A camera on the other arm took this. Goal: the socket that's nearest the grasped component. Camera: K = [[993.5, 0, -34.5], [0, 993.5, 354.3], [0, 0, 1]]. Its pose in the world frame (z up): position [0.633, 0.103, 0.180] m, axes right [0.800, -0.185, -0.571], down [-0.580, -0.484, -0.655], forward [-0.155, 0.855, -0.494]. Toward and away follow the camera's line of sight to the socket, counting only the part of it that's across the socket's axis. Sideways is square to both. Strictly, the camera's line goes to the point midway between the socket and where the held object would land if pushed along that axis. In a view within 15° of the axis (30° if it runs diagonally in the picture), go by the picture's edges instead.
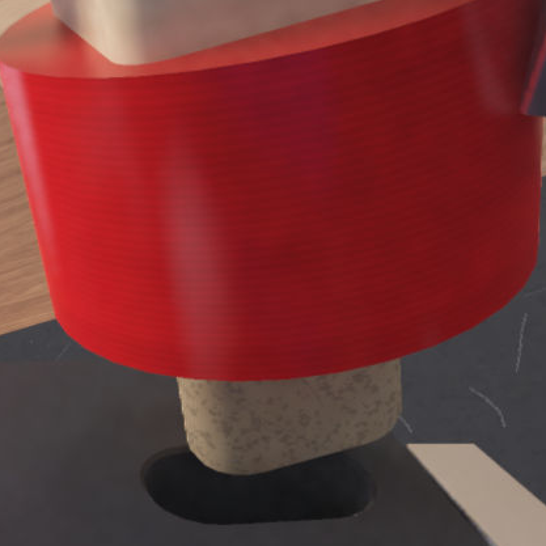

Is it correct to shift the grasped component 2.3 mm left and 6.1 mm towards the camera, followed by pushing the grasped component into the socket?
No. Tilt the grasped component's back end 13° right and 6° away from the camera, pivoting on its tip. Then make that move, and push it straight in.

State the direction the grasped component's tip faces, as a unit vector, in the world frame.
[-0.37, -0.04, -0.93]

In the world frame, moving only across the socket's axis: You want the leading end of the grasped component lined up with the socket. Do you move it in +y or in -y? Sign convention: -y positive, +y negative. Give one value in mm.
4.0

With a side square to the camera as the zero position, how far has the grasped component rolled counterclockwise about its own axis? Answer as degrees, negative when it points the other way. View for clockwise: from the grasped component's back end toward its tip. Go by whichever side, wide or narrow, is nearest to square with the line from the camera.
20

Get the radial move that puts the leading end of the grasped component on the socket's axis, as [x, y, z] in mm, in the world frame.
[-4.2, -4.0, 3.0]

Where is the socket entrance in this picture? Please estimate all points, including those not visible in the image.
(257, 480)

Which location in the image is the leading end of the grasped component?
(293, 428)

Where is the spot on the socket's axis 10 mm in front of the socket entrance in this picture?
(274, 388)

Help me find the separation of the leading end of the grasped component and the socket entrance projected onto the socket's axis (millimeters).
2.5 mm

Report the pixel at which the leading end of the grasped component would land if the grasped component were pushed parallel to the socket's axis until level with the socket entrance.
(288, 450)

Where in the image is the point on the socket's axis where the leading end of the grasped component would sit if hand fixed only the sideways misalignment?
(261, 457)

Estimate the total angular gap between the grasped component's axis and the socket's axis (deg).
14°
